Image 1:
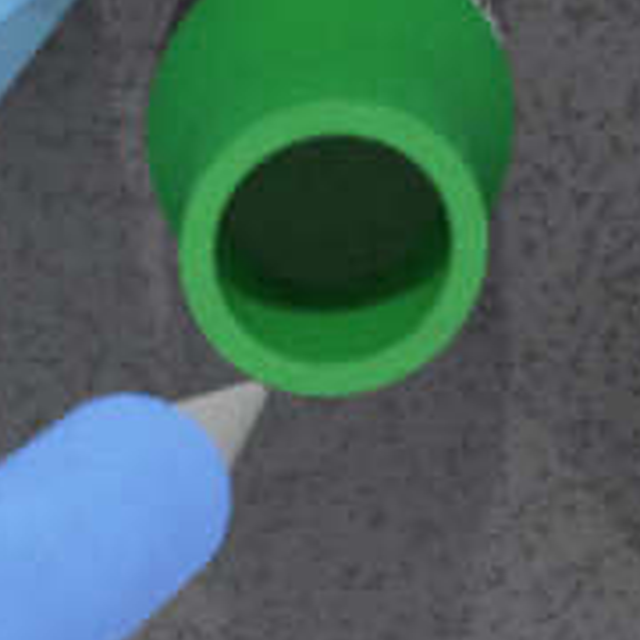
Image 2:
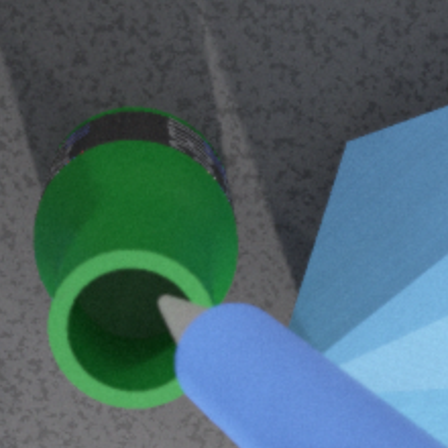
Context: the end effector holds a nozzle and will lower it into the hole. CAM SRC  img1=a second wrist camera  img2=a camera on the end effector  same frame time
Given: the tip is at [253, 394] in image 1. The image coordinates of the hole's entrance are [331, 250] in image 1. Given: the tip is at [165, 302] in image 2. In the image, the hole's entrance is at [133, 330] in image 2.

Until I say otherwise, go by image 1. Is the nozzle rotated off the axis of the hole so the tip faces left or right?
Right

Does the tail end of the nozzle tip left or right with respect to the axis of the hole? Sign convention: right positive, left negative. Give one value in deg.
-17

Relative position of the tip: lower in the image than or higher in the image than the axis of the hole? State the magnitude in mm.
6.9 mm lower

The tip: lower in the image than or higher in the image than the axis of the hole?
Lower
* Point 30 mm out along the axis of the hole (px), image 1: [335, 369]
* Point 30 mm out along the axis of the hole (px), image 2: [130, 414]
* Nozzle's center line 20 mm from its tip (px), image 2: [221, 350]
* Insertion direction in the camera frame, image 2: [-0.20, -0.39, 0.90]
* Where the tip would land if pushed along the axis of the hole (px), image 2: [165, 274]
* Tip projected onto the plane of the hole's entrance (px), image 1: [256, 345]

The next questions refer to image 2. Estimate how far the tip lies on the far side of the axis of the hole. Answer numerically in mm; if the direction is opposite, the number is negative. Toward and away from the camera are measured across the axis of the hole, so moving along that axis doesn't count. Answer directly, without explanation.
-7.3

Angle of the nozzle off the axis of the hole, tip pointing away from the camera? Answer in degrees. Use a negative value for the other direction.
2

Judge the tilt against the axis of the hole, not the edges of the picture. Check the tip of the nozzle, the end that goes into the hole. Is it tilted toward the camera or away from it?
Away from it
